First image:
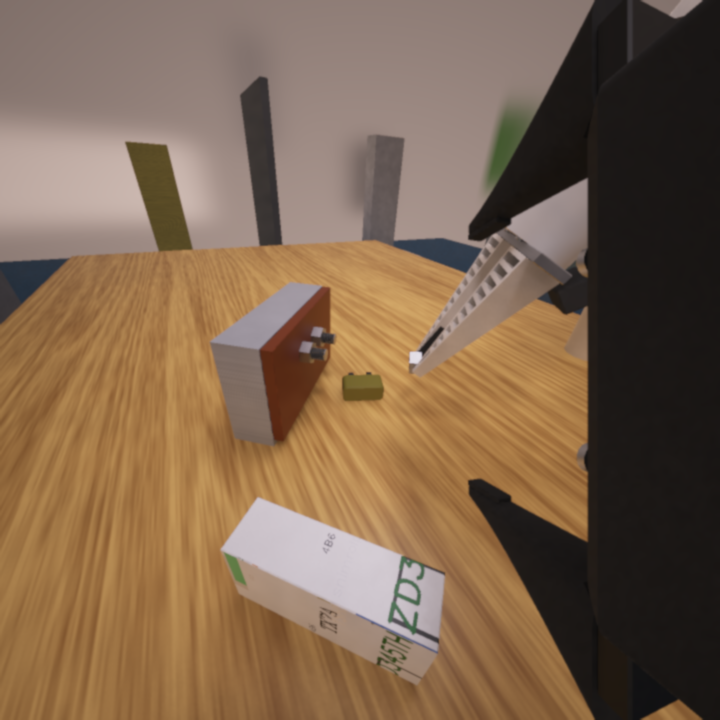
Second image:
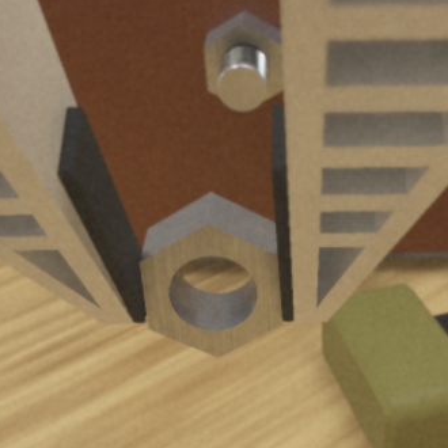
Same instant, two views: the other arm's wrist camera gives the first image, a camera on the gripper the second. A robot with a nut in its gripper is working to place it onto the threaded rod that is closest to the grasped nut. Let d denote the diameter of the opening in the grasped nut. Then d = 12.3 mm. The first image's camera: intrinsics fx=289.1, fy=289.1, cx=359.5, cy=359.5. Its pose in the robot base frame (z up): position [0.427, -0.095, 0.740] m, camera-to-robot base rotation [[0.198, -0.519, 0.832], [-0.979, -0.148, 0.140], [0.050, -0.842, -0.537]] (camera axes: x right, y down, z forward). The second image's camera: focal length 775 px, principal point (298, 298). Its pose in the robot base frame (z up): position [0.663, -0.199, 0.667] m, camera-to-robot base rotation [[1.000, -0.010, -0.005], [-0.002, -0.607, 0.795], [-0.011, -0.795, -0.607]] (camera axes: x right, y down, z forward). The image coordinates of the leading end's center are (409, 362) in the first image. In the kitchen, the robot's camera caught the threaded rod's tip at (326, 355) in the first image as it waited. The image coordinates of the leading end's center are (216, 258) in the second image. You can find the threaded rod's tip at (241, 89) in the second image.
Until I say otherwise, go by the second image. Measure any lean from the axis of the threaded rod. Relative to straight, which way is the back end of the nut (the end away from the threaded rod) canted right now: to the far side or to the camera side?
Camera side
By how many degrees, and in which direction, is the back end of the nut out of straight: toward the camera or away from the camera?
5.2°, toward the camera
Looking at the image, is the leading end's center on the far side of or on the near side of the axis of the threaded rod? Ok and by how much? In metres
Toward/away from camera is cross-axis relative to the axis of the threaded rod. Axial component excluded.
0.005 m to the near side
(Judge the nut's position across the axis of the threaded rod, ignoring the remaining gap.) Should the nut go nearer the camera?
No
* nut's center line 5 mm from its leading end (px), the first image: (414, 362)
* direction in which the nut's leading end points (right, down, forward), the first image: [-0.99, -0.05, 0.15]
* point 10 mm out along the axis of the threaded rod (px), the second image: (239, 106)
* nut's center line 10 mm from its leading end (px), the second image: (213, 293)
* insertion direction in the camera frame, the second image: [0.00, -0.61, 0.79]
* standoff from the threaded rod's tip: 0.077 m
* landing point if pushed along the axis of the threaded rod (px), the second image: (244, 69)
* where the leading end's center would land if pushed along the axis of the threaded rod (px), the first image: (326, 350)
